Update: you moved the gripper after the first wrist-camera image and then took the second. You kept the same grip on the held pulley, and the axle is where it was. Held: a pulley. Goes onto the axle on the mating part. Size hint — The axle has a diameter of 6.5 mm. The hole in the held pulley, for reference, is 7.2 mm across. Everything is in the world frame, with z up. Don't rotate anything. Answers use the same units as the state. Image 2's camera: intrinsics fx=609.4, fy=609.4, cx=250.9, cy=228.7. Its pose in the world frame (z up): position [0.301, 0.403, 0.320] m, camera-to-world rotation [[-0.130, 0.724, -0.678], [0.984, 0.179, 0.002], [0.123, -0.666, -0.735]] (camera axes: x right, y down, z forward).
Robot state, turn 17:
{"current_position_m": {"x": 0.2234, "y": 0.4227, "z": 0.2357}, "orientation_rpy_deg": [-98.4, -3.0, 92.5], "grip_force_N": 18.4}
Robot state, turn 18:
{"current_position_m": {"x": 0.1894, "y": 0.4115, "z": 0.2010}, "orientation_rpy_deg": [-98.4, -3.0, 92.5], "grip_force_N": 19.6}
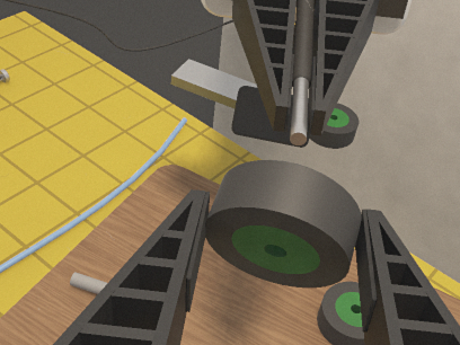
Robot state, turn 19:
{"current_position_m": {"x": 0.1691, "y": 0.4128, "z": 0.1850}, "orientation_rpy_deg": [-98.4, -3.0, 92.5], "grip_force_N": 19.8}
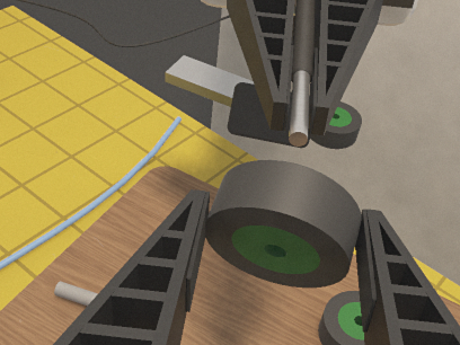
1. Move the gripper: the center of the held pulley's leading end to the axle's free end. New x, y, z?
{"x": 0.1368, "y": 0.4127, "z": 0.1853}

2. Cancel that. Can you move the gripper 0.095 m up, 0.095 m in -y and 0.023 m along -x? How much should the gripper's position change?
{"x": -0.0230, "y": -0.0950, "z": 0.0950}

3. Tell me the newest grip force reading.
19.8 N
